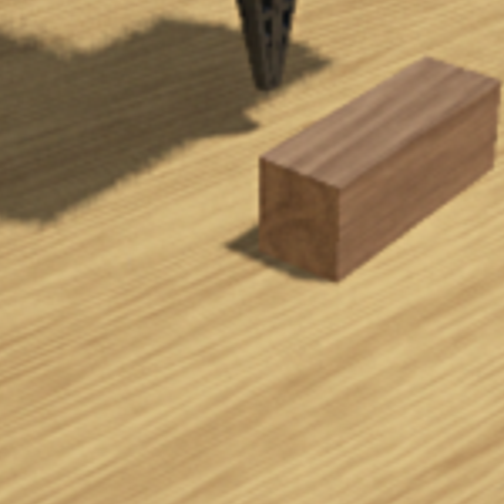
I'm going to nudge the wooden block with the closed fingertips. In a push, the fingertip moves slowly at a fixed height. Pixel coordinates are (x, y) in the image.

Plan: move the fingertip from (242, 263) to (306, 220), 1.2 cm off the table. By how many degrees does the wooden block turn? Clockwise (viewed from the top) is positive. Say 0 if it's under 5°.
0
